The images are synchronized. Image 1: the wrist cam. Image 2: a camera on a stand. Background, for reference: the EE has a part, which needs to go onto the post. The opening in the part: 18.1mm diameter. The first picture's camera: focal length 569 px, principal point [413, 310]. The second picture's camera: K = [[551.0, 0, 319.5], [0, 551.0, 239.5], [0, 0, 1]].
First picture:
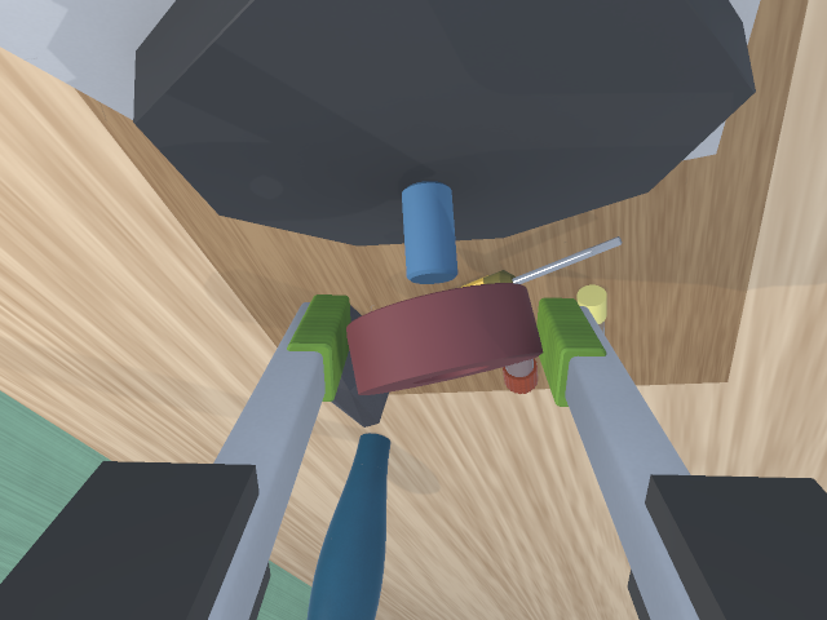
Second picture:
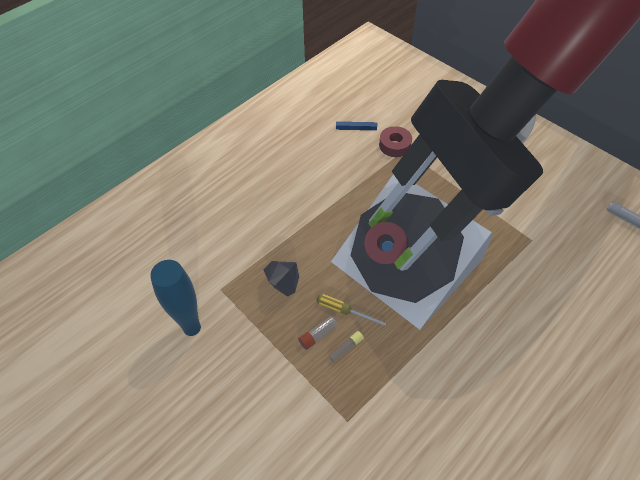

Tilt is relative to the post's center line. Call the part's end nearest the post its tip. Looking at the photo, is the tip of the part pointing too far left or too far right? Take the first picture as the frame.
It's pointing too far left.
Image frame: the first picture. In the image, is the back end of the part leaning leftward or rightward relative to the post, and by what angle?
Rightward, 9°
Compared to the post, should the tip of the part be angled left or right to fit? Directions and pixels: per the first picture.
Right.
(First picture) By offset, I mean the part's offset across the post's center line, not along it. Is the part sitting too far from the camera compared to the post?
No
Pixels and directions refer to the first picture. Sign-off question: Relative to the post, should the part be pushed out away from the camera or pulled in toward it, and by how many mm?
Out away from the camera, 3.1 mm
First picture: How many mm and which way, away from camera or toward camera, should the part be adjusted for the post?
3.1 mm away from the camera.
